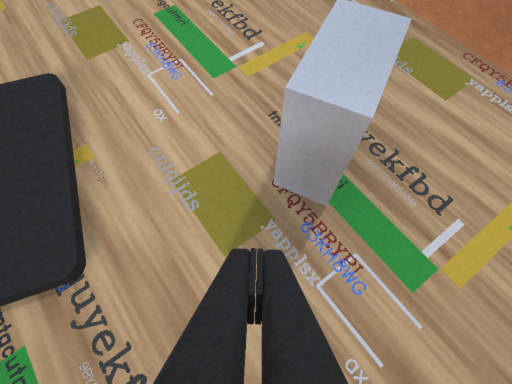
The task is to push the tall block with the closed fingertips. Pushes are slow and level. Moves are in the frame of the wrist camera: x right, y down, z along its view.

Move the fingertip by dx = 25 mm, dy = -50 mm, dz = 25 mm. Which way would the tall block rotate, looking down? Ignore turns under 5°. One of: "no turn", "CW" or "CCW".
no turn
